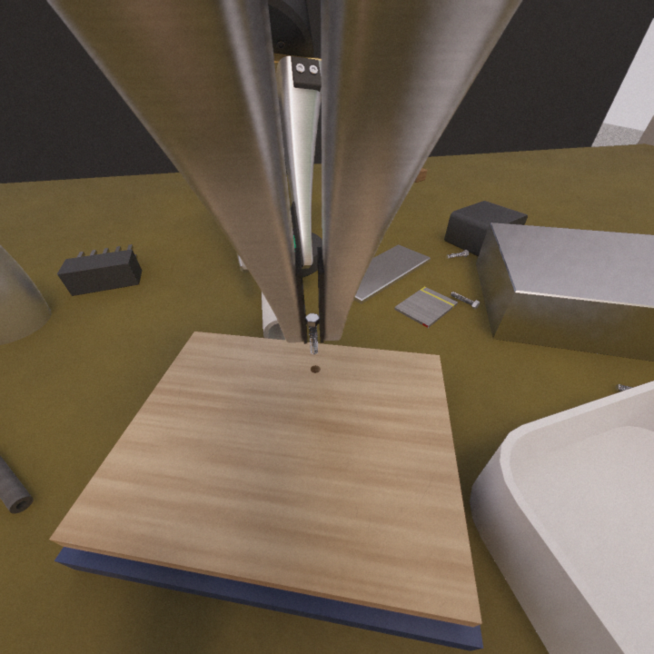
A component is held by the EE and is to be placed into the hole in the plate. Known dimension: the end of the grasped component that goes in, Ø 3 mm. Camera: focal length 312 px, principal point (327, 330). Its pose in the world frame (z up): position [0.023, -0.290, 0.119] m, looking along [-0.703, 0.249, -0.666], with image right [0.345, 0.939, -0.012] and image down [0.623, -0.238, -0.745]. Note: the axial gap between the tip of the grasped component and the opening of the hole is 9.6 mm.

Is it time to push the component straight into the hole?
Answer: Yes. It's lined up and straight, so slide it straight in.

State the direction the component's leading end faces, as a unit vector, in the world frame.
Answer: [0.00, 0.00, -1.00]

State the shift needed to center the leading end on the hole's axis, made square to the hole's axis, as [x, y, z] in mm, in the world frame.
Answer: [0.4, -0.1, 0.0]

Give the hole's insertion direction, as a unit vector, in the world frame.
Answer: [0.00, 0.00, -1.00]

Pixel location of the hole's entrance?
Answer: (315, 369)

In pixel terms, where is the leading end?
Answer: (314, 352)

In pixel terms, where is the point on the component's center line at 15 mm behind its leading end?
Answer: (312, 322)

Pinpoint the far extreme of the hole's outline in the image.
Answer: (315, 365)

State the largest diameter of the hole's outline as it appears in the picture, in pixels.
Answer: 10 px

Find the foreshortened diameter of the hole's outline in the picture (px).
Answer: 8 px

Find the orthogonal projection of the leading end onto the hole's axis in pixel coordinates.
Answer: (314, 352)

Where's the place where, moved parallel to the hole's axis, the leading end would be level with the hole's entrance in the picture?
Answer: (315, 368)
